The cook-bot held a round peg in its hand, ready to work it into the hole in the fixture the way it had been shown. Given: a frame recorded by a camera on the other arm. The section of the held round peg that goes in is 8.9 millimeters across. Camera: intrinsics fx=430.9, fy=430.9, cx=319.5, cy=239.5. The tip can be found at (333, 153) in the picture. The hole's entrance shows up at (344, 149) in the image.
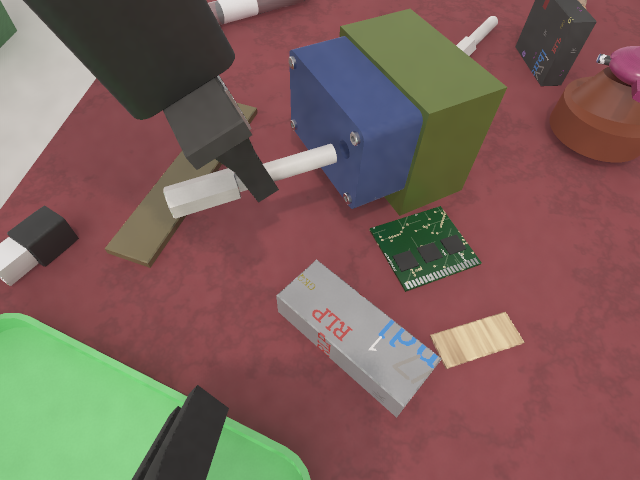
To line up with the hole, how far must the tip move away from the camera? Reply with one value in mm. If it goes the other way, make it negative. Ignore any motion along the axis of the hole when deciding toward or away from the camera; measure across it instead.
0
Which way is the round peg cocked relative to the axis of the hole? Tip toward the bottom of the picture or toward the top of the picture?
down
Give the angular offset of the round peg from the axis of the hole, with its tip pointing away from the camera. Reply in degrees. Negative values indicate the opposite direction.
-6
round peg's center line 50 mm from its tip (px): (226, 185)
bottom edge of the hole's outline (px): (347, 158)
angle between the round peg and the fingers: 74°
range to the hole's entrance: 20.3 cm
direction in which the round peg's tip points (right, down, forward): [0.93, -0.32, 0.20]
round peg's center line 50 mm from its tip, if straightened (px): (229, 189)
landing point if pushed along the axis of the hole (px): (344, 149)
